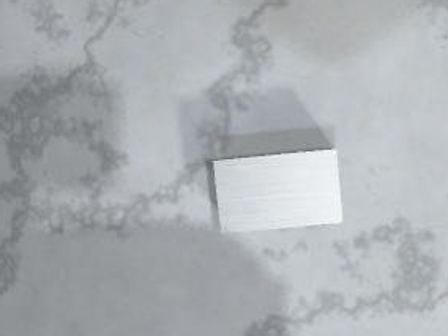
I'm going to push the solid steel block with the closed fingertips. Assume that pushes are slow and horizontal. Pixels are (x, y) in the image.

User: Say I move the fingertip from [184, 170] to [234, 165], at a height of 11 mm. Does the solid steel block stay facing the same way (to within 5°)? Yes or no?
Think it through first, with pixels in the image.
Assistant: In the image, it goes mostly right.
The center of mass is at [279, 189].
The push's line passes above the center of mass.
Pushing right, above the center of mass, turns it clockwise.
Answer: No
